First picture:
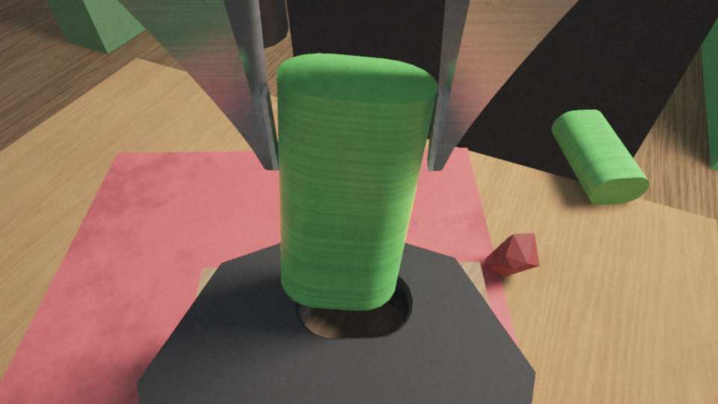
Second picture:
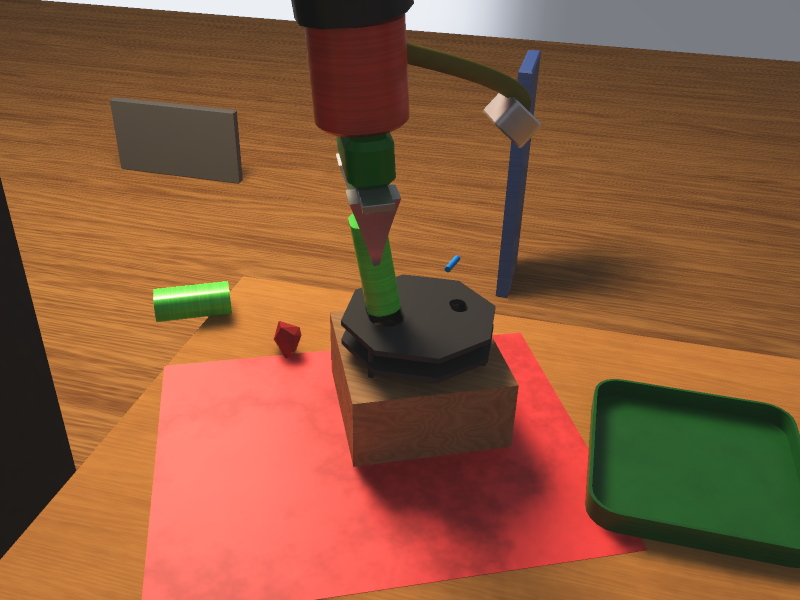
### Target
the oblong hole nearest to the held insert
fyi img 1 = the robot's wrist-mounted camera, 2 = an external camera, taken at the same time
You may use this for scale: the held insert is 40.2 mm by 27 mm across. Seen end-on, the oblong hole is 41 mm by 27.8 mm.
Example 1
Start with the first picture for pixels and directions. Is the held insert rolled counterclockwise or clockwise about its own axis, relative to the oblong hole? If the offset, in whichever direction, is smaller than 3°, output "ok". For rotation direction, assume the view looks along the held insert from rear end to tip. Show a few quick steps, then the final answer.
Across its tip, its midline runs from [282, 274] to [394, 281]
Matched to the oblong hole, that would run from [281, 275] to [394, 280]
So it's rolled about 2° clockwise
Answer: ok

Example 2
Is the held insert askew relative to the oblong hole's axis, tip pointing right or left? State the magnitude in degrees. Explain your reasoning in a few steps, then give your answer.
Tip at [338, 278]
50 mm back along its center line: [350, 159]
If it were straight, that would be at [331, 177]
The difference has a component of 19.9 px right
At about 3.63 px/mm, that's 19.9 / 3.63 = 5.5 mm
Its rear end leans asin(5.5 / 50) = 6° that way, so its tip points left
Answer: Left, 6°

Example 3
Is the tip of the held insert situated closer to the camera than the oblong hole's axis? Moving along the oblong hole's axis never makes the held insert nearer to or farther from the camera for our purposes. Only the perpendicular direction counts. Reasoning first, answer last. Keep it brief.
The first picture: tip at [338, 278], oblong hole at [354, 301]
The second picture: tip at [382, 304], oblong hole at [385, 312]
Let g be the gap along the axis, d the offset away from the first picture's camera, and s the offset to the right in the first picture
s ≈ -5.0 mm
In the first picture it looks 8.1 mm out along the axis: 0.49 g + 0.87 d + 0.03 s = 8.1
In the second picture it looks 6.4 mm out along the axis: 0.85 g - 0.13 d + 0.52 s = 6.4
Solving: g = 11.1 mm, d = 3.2 mm
Answer: No

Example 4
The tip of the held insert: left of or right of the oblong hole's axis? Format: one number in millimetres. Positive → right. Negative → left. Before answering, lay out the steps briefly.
Tip at [338, 278], oblong hole at [354, 301]
Gap along the axis ≈ 11.1 mm
Pushed straight in, it lands at [339, 294]
Its miss has a component of 13.7 px left
Scale that way ≈ 2.72 px/mm
Offset = 13.7 / 2.72 = 5.0 mm
Answer: -5.0

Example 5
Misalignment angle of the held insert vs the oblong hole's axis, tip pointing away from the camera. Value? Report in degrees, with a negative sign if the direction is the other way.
-9

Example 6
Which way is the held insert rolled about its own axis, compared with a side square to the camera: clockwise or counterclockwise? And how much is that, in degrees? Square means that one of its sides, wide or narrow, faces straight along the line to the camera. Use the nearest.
Counterclockwise, 2°
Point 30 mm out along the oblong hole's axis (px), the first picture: [352, 253]
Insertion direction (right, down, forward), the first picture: [0.01, 0.66, 0.75]
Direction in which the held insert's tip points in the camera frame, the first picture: [-0.09, 0.78, 0.62]
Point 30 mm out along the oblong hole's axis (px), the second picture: [385, 280]
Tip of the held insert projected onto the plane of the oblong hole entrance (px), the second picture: [382, 315]

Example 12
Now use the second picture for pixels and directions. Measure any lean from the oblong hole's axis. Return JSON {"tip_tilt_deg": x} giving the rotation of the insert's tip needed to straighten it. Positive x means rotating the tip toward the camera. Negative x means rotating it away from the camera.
{"tip_tilt_deg": -4}
